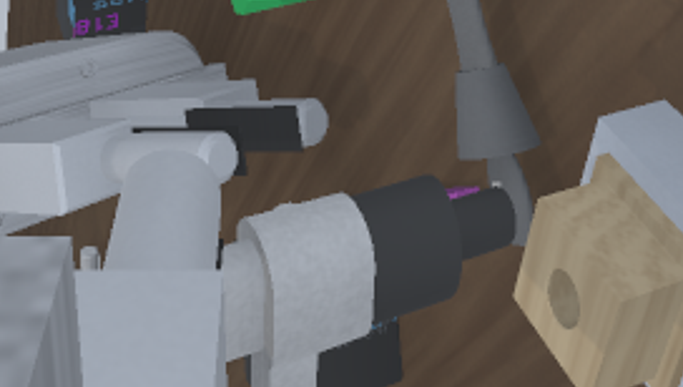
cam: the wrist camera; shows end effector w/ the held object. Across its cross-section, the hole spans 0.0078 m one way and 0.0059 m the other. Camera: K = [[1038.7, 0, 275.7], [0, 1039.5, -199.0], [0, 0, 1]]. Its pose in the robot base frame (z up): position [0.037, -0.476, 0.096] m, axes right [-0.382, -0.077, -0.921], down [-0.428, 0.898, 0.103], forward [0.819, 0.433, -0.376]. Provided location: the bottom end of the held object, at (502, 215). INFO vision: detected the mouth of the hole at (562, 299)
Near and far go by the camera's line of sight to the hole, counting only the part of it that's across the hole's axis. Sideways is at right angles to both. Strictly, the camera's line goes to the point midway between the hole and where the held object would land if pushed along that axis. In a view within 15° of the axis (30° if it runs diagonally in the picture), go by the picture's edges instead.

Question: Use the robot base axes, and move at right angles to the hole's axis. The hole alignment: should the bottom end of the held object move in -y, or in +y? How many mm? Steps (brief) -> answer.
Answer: Move down in the image ≈ 10.4 mm, along [-0.83, 0.55, 0.00]
Move away from the camera ≈ 7.0 mm, along [0.55, 0.83, 0.00]
y: 10.4 × 0.55 + 7.0 × 0.83 = 11.5 mm
Final answer: +y, 11.5 mm

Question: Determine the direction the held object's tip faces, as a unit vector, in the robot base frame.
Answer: [0.01, -0.01, -1.00]

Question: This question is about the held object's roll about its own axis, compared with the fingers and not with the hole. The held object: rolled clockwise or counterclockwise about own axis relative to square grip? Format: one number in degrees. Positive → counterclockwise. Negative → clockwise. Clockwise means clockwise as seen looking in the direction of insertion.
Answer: -3

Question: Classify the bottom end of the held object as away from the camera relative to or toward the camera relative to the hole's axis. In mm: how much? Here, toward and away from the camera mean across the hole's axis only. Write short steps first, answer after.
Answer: Tip at (502, 215), hole at (562, 299)
Gap along the axis ≈ 7.7 mm
Pushed straight in, it lands at (556, 199)
Its miss has a component of 30.4 px toward the camera
Scale that way ≈ 4.36 px/mm
Offset = 30.4 / 4.36 = 7.0 mm
Final answer: Toward, 7.0 mm

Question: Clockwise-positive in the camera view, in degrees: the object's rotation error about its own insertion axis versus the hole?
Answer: -8°

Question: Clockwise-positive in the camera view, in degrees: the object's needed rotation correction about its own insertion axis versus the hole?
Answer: 8°

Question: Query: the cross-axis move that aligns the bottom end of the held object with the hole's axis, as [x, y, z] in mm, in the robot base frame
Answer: [-4.8, 11.6, 0.0]

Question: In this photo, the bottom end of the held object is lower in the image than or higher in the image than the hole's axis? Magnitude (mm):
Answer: Higher, 10.4 mm

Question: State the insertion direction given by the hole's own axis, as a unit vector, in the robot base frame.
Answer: [0.00, 0.00, -1.00]

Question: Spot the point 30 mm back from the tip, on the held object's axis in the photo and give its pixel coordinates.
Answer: (265, 291)

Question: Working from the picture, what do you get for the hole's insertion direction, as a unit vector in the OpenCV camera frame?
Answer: [0.92, -0.10, 0.38]

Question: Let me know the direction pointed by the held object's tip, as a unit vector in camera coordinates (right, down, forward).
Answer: [0.92, -0.11, 0.38]

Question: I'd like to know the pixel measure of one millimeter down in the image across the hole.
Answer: 9.5

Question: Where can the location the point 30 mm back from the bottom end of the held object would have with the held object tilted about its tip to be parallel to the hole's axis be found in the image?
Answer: (264, 287)

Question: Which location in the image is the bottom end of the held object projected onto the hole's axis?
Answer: (508, 317)
